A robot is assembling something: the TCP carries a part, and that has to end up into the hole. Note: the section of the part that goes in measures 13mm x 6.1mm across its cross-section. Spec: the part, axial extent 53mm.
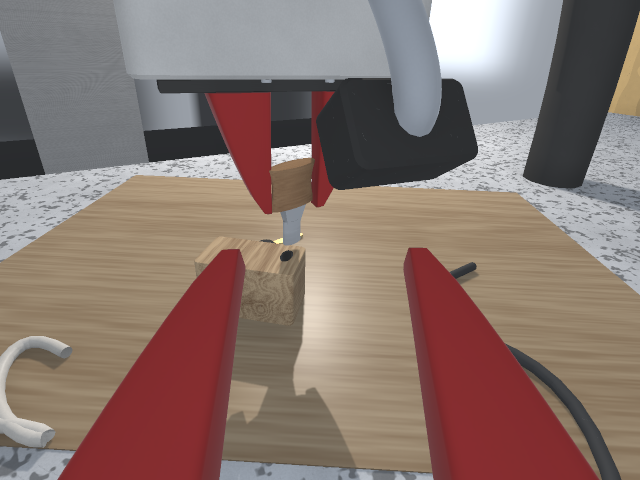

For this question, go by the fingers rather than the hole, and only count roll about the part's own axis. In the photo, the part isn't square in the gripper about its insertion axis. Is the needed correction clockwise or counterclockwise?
Clockwise

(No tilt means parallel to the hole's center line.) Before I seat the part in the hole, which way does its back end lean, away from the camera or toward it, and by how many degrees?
Toward the camera, by 6 degrees.

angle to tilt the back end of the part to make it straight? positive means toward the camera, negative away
-6°

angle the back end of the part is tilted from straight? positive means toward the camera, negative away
+6°

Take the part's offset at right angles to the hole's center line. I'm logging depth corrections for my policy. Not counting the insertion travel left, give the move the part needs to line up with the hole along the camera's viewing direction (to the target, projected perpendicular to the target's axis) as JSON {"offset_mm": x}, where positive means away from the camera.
{"offset_mm": -10.1}

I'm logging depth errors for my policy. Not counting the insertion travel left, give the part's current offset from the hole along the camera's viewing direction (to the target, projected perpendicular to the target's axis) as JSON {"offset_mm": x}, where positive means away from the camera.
{"offset_mm": 10.1}

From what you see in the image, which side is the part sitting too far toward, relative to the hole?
The right

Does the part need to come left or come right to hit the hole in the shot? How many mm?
Left, 3.4 mm

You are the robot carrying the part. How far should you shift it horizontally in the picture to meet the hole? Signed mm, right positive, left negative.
-3.4 mm

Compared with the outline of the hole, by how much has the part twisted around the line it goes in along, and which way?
Clockwise, 39°.

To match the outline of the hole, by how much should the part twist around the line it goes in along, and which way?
Anticlockwise, 39°.
